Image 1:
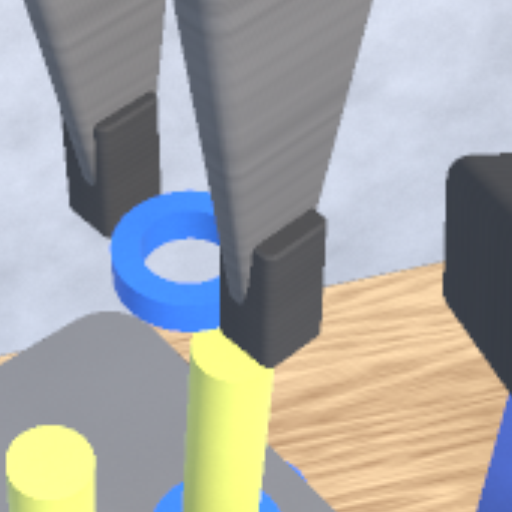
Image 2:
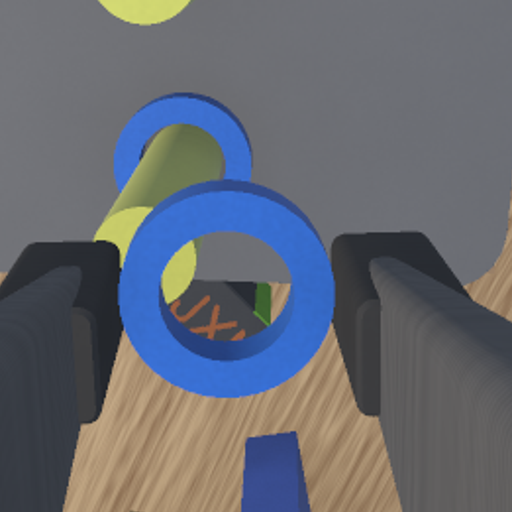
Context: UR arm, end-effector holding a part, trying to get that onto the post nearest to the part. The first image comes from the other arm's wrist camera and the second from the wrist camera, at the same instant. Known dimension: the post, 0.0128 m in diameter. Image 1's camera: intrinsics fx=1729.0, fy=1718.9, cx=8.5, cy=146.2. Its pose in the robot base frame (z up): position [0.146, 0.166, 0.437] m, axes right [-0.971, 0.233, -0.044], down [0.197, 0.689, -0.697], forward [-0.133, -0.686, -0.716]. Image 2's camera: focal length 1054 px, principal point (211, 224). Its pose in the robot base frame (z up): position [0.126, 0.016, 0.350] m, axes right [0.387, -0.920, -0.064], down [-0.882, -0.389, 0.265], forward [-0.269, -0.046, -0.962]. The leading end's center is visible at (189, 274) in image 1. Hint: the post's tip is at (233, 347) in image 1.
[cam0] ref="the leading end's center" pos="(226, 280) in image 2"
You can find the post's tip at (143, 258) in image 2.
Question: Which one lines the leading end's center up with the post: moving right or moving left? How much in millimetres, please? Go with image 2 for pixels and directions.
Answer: Left, 10 mm

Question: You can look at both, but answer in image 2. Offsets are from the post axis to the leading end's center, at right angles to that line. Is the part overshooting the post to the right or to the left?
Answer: right
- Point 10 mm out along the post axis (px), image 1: (236, 305)
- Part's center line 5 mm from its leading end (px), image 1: (189, 251)
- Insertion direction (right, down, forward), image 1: [0.04, 0.70, 0.72]
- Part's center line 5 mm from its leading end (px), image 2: (226, 293)
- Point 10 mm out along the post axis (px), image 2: (131, 285)
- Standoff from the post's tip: 7 mm
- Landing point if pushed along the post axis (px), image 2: (229, 260)
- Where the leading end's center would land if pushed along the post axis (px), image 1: (188, 305)

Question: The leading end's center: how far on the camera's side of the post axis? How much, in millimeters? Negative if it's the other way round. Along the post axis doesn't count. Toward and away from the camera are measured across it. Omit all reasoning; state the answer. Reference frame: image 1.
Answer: -8

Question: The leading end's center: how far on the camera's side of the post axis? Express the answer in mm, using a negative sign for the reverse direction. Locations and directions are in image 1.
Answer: -8
